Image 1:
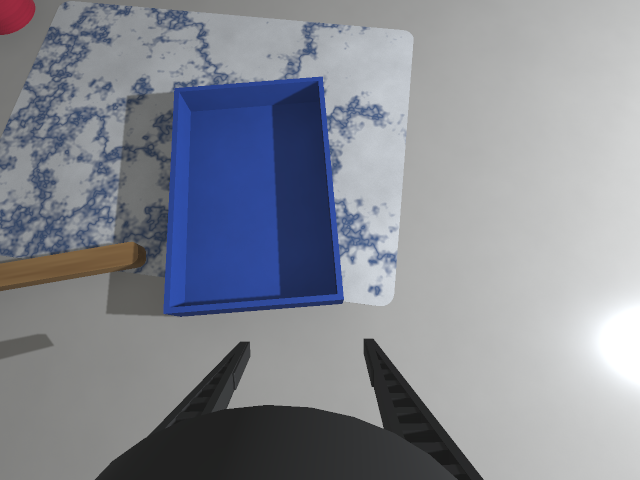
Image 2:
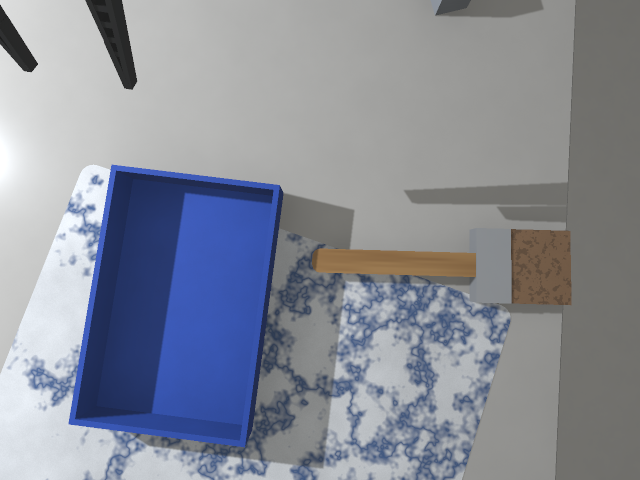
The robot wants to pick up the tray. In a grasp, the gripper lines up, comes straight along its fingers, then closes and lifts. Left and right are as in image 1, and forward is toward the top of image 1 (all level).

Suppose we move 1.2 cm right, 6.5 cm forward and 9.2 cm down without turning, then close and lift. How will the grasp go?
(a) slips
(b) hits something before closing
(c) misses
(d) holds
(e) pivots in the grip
d

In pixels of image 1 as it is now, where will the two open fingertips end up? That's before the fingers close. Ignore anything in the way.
(297, 254) and (364, 252)

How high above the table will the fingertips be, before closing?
1.7 cm

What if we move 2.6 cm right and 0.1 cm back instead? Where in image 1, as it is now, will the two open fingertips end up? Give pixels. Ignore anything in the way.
(309, 352) and (423, 349)

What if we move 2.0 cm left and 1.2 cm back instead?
(201, 377) and (317, 375)

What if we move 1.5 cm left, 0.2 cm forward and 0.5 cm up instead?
(213, 345) and (329, 342)

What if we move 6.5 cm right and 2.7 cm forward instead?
(396, 286) and (506, 283)

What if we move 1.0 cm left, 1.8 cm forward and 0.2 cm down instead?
(232, 307) and (340, 304)

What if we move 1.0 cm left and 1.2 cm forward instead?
(229, 319) and (340, 316)

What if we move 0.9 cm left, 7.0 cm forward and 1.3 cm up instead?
(233, 188) and (340, 184)
